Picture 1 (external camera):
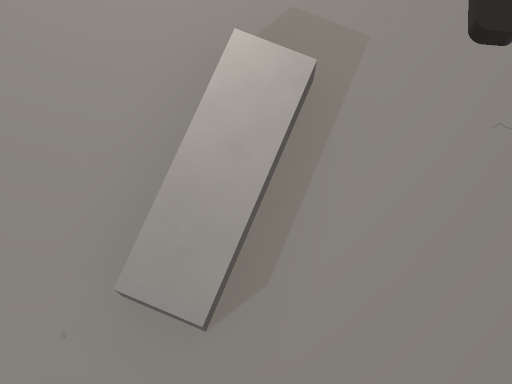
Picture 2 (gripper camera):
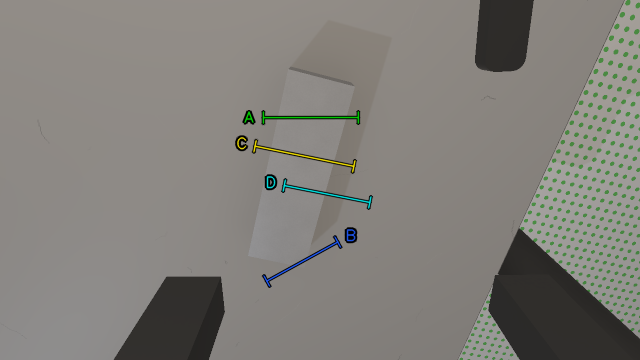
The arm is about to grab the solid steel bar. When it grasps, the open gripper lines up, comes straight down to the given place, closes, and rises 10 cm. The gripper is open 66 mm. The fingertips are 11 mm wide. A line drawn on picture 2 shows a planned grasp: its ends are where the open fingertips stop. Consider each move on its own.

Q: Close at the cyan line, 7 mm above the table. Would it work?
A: No.

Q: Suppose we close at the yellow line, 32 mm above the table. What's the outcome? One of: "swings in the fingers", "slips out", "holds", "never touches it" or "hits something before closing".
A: never touches it
